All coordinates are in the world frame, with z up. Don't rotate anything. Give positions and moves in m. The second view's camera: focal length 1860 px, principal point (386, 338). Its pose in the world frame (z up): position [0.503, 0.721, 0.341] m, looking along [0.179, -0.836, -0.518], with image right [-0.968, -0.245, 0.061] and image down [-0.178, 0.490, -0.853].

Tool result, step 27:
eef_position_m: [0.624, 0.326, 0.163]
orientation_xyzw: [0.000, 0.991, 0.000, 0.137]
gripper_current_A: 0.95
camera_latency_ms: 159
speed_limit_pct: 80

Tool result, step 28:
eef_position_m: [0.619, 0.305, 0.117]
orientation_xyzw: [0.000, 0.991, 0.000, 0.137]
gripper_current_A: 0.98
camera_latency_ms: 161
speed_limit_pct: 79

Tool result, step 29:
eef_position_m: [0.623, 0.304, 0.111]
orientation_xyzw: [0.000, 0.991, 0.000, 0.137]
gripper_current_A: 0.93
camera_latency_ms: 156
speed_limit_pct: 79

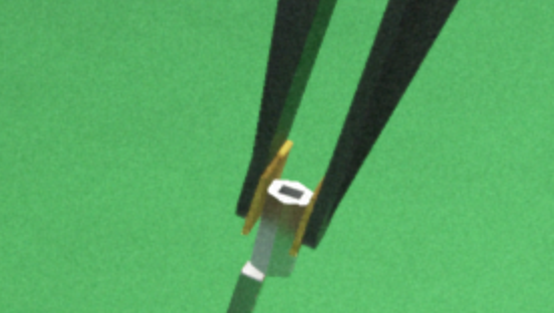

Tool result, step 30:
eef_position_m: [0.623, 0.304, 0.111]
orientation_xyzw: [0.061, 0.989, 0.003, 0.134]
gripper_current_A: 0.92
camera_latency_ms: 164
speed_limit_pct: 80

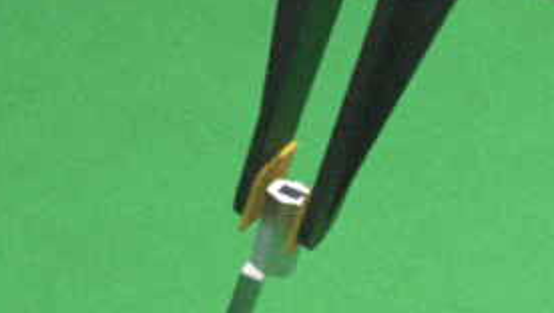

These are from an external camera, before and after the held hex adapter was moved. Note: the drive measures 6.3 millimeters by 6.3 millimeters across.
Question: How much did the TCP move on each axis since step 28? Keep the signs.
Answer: [0.004, -0.001, -0.006]
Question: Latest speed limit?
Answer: 80%
